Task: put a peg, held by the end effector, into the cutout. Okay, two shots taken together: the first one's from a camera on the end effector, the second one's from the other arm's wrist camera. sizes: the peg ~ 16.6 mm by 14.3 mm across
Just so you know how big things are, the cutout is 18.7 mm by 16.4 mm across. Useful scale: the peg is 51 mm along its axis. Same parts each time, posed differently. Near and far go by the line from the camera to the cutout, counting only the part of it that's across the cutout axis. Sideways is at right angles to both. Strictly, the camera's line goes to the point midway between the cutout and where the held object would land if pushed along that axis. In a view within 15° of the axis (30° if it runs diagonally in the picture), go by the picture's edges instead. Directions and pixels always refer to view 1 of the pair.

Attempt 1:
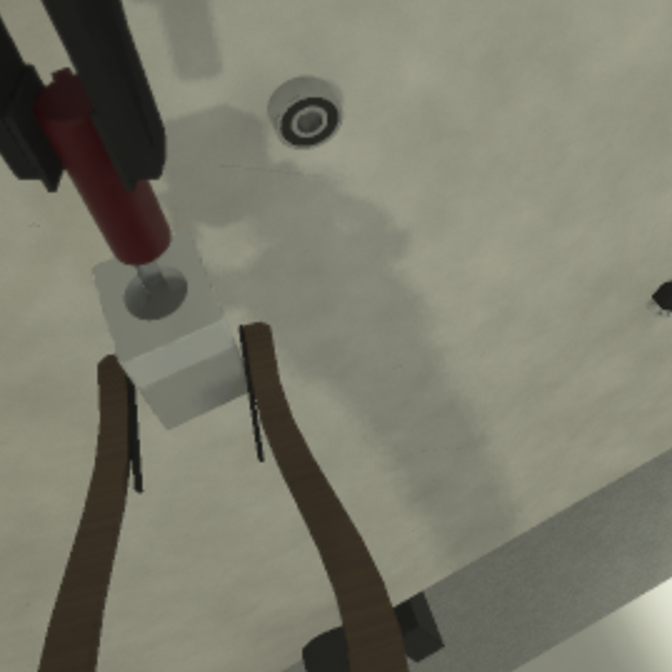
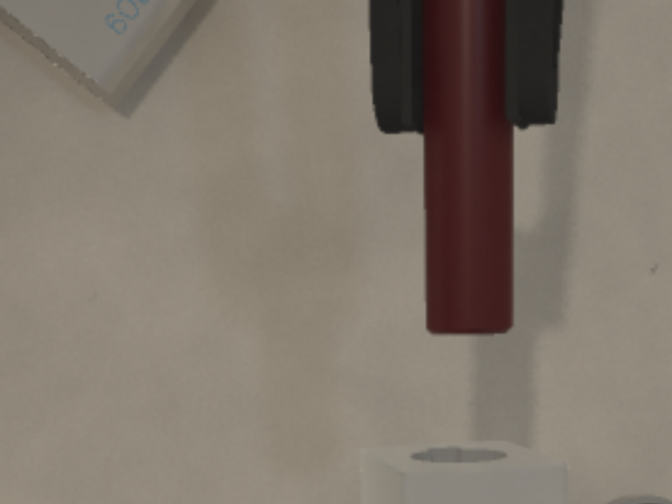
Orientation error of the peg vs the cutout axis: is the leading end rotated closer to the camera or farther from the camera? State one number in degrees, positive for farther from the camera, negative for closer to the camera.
0
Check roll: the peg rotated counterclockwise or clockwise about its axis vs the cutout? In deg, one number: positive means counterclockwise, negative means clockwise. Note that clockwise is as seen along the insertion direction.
1
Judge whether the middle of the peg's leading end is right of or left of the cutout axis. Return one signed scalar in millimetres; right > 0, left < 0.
2.6
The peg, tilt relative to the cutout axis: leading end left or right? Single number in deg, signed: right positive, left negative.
0
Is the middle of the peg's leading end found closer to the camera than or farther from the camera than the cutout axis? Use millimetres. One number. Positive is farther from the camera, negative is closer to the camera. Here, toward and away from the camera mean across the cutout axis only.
1.4
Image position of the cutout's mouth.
(156, 292)
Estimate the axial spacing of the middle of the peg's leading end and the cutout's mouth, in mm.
19.9 mm

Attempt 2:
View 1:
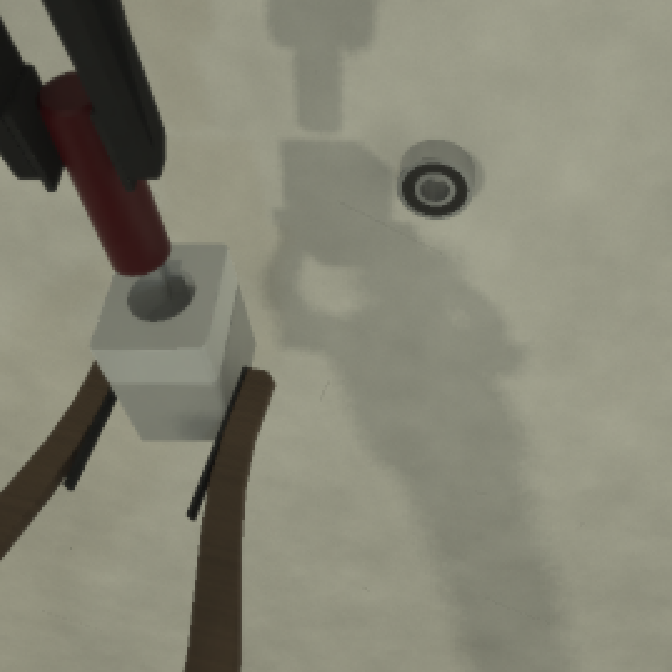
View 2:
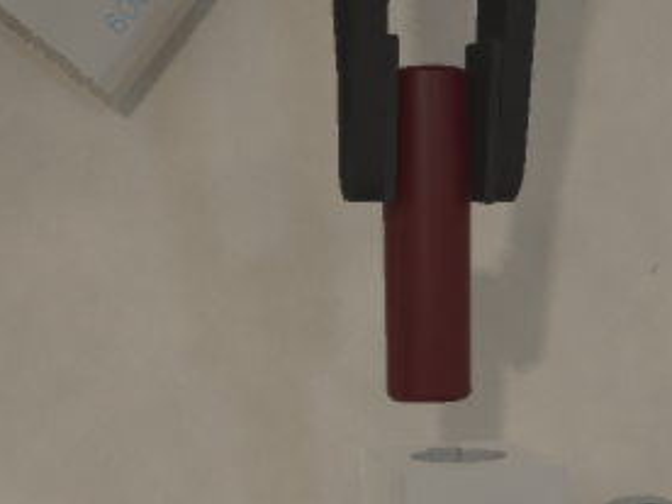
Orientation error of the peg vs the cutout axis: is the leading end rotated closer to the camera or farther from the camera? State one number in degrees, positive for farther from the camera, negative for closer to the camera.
0
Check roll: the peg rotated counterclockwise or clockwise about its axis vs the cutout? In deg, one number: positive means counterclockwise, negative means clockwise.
-2
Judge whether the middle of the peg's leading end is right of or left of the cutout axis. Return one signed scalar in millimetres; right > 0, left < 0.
-0.8
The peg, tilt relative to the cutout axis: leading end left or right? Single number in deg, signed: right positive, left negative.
0
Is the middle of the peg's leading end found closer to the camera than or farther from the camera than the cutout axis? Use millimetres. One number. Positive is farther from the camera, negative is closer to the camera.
6.0
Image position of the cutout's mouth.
(161, 293)
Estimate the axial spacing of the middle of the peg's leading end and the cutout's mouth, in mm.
9.1 mm

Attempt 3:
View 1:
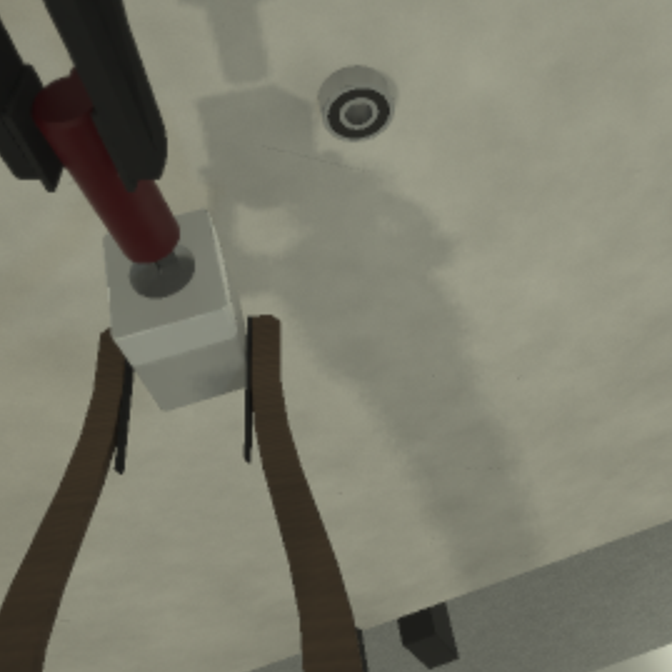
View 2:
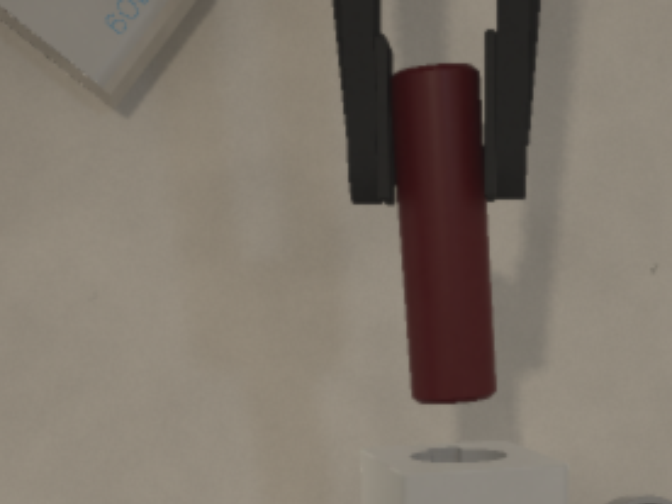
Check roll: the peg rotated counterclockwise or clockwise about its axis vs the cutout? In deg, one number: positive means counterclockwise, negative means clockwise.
-18
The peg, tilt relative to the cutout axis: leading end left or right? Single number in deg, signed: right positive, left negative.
3
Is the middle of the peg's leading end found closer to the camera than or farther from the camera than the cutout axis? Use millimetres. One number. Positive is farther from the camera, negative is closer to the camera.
2.8
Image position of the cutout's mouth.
(162, 269)
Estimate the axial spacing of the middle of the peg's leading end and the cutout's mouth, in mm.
9.1 mm

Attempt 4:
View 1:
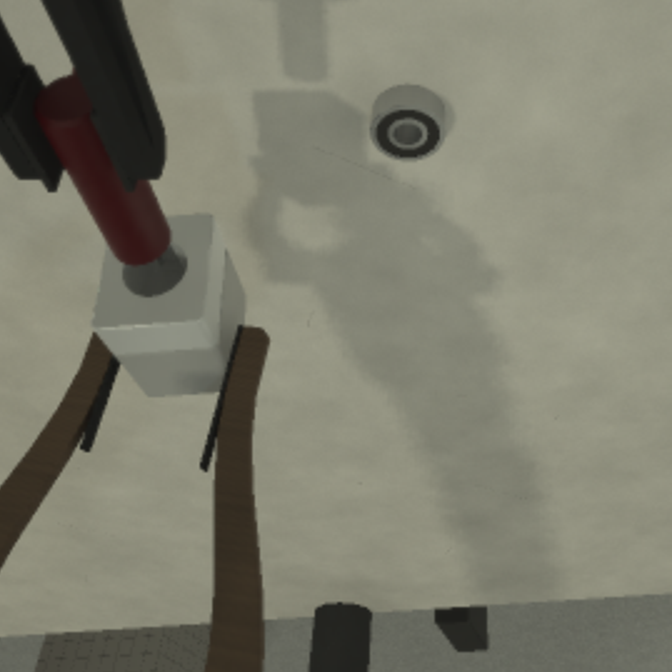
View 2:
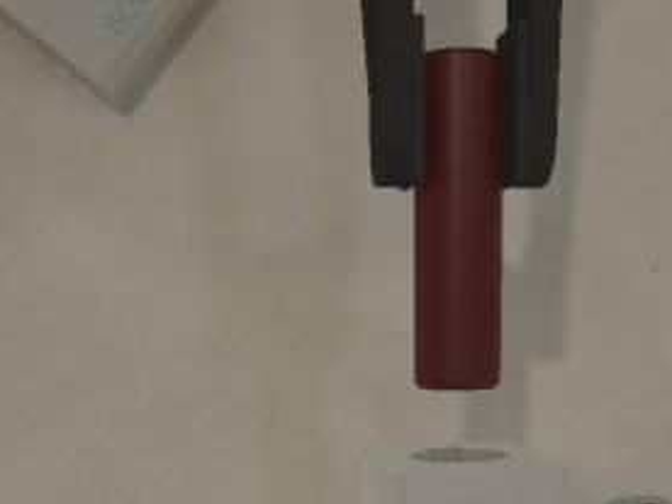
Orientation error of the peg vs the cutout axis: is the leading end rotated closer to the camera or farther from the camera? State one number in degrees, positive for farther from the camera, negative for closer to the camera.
-1
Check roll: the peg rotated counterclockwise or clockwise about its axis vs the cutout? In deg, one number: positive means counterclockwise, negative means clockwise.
-2
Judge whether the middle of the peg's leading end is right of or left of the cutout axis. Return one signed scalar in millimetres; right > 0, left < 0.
0.5
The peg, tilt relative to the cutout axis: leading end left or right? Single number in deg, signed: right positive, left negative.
-2
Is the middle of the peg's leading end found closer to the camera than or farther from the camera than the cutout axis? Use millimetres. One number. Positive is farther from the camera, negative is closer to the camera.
0.7
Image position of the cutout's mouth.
(155, 268)
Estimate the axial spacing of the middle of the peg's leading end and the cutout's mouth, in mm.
11.1 mm
